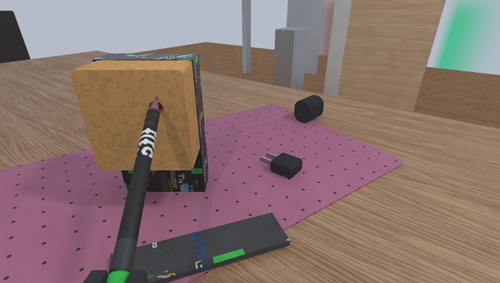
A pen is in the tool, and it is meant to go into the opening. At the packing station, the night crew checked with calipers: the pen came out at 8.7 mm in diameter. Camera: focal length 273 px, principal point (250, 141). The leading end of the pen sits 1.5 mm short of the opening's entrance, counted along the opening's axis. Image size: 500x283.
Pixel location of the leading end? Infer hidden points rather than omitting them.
(156, 96)
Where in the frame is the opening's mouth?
(155, 108)
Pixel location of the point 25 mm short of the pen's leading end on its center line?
(152, 118)
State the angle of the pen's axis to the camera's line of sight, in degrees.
36 deg
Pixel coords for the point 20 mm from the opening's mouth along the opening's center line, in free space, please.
(146, 118)
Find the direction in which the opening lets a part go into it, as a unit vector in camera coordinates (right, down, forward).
[0.00, -0.46, 0.89]
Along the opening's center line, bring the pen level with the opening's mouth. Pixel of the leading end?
(157, 96)
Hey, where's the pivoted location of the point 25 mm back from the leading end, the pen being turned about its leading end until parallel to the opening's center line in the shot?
(145, 108)
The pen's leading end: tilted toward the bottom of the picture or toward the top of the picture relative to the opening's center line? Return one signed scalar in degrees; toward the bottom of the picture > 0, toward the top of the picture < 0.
-17
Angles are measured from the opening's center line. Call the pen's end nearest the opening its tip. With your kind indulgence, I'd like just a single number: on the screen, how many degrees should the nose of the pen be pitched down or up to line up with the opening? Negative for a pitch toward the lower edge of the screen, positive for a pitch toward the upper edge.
-17°
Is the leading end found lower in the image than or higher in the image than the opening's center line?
higher
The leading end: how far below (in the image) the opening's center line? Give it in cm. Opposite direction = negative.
-0.95
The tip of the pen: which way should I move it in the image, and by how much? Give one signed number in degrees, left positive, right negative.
-7°
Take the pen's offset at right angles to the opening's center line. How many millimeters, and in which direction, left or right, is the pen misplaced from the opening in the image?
2.7 mm, right
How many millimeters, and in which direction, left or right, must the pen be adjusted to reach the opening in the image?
2.7 mm, left
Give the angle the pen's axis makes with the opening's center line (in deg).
18 deg
